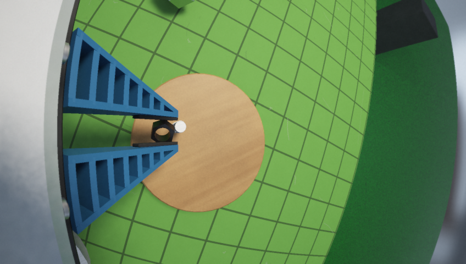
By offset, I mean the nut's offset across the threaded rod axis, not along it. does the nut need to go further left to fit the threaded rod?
no
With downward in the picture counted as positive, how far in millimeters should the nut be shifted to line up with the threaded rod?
-1.3 mm
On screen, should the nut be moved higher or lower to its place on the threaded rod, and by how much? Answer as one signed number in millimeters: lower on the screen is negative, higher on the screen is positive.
+1.3 mm
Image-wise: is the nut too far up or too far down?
Too far down
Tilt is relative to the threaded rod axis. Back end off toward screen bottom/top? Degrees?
Toward screen bottom, 33°
